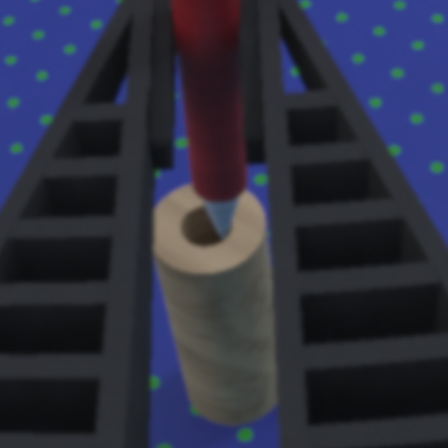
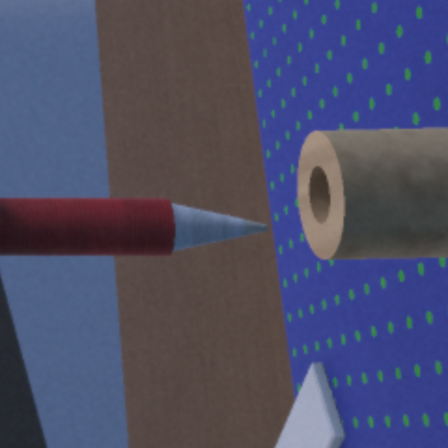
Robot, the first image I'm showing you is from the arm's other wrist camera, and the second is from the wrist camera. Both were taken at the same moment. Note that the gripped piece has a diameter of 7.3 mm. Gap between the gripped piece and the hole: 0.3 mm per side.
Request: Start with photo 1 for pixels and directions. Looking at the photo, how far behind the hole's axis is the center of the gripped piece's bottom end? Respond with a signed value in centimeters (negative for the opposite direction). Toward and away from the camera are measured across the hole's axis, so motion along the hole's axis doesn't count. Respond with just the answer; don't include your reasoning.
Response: -1.02
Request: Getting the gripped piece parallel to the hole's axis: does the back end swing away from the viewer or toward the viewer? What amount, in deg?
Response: away, 1 deg
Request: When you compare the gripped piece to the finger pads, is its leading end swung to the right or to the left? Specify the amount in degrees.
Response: left, 2 deg
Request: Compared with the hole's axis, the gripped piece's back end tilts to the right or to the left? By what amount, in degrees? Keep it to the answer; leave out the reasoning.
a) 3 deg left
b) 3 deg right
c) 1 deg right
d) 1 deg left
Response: b
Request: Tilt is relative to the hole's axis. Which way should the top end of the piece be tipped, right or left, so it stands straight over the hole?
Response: It should be tipped left.
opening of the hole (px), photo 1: (206, 225)
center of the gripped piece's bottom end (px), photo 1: (224, 236)
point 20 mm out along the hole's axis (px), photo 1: (191, 139)
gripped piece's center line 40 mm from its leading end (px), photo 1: (207, 31)
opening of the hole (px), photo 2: (319, 194)
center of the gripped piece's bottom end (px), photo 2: (266, 227)
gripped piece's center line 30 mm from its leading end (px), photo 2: (31, 226)
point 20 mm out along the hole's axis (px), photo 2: (172, 197)
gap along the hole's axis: 1.03 cm
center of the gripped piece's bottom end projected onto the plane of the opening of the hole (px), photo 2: (348, 226)
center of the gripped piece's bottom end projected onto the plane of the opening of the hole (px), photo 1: (230, 277)
